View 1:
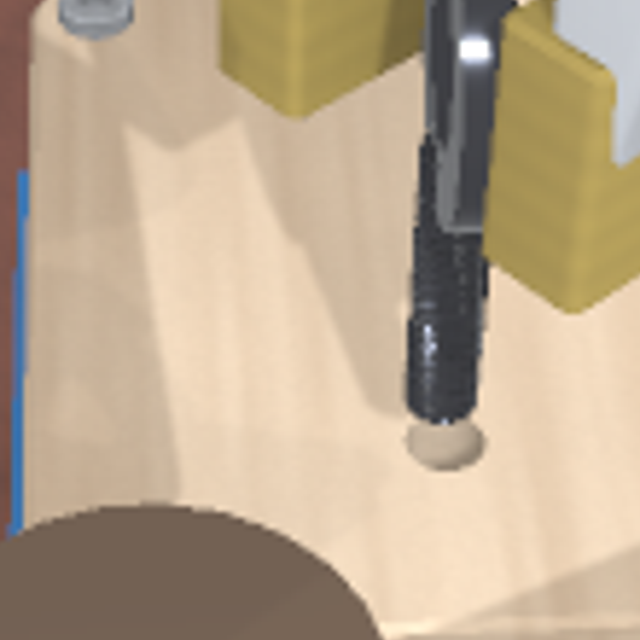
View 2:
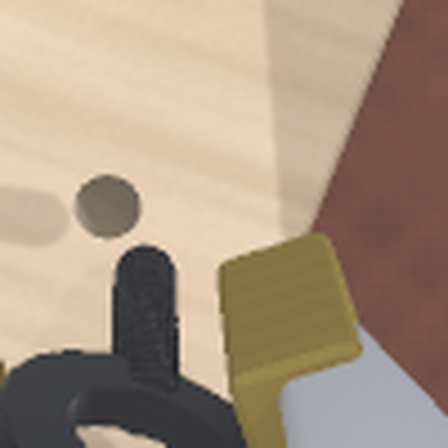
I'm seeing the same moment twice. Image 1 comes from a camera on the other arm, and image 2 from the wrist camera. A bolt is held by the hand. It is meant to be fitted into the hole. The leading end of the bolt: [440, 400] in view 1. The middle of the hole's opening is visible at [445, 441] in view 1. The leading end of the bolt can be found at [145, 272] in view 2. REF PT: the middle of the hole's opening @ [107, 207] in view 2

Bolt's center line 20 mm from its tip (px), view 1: [459, 164]
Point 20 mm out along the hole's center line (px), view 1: [464, 223]
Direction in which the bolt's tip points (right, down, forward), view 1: [0.01, 0.65, 0.76]
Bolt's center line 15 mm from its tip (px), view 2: [145, 361]
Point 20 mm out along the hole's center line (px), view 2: [102, 311]
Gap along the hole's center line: 8 mm
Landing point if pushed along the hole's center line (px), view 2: [144, 233]
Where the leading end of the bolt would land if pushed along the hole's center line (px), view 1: [433, 481]
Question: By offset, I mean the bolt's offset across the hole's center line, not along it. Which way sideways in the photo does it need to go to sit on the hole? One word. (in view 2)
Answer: left
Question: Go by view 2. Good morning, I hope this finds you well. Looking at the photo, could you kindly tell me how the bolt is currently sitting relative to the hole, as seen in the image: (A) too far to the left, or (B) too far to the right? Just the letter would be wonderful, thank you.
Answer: B
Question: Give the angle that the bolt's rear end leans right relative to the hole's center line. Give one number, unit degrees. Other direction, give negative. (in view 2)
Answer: -0.2
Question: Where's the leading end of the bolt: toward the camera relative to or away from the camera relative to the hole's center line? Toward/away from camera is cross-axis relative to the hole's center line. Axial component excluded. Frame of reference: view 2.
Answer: Away
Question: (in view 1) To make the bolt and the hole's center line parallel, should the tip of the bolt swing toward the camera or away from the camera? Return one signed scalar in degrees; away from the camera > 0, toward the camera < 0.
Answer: +0.1
